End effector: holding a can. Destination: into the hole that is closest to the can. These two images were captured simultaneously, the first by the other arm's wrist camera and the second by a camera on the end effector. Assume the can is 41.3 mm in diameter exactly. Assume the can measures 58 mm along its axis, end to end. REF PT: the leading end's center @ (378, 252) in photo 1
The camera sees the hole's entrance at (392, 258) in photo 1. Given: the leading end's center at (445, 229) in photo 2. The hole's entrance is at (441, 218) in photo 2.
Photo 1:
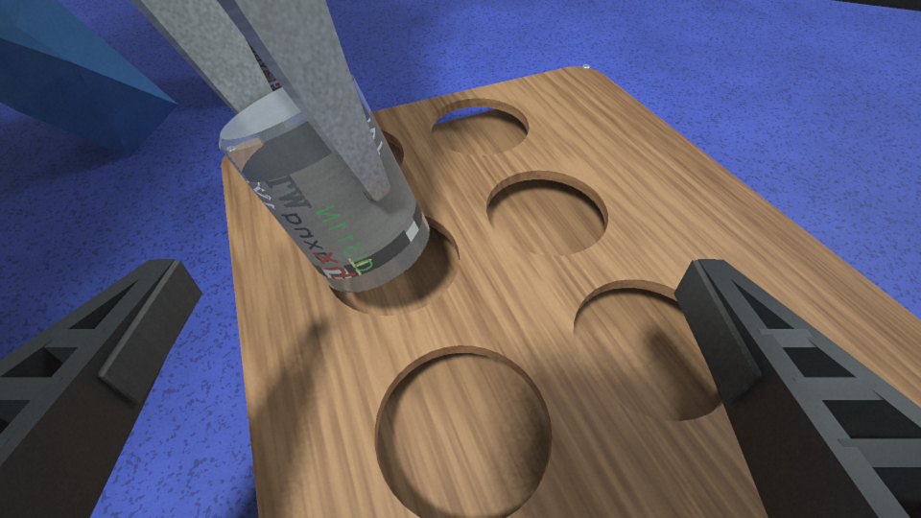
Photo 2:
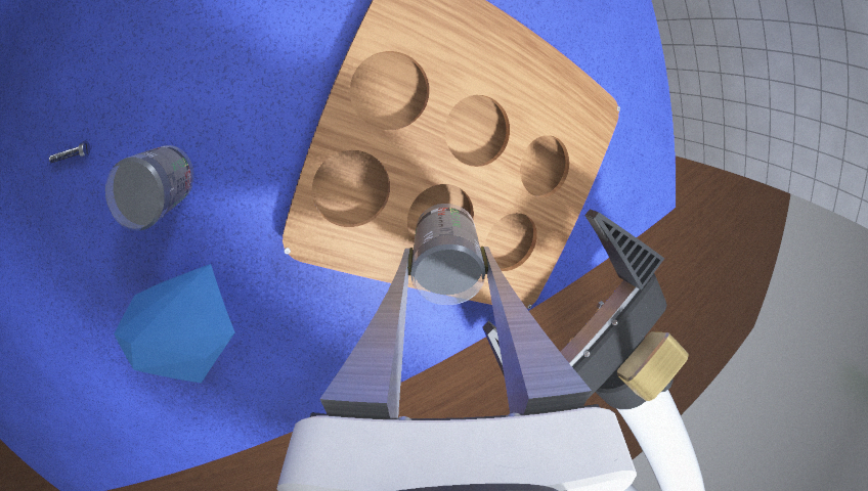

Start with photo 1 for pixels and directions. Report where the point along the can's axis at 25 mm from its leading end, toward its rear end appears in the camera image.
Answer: (343, 197)
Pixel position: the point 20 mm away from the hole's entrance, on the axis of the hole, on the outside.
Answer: (385, 222)
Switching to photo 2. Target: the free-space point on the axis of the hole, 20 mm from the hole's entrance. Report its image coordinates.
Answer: (452, 228)
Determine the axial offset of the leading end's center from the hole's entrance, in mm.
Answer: 8
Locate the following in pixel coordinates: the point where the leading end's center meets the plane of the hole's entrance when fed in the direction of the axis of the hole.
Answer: (441, 225)
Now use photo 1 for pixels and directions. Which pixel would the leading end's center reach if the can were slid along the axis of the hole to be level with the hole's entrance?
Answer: (381, 265)
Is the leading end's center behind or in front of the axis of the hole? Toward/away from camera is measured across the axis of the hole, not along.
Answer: In front
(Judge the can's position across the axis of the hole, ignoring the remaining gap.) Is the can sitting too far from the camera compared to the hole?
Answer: No
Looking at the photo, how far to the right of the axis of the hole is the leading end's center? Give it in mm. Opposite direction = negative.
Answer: -5
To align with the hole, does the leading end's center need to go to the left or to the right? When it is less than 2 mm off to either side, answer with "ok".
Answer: Right
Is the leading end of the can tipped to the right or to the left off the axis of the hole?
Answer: Right
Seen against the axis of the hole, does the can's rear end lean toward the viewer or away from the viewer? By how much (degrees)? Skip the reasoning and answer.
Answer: 13.9° away
